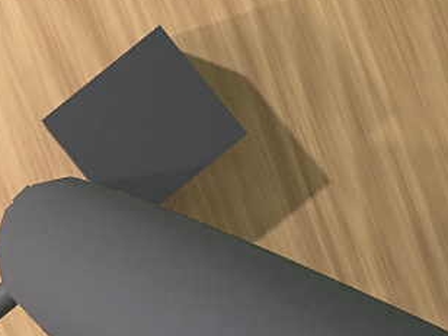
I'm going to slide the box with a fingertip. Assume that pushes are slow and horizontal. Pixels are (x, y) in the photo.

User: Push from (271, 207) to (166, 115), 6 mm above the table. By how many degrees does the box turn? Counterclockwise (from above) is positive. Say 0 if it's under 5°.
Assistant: 21
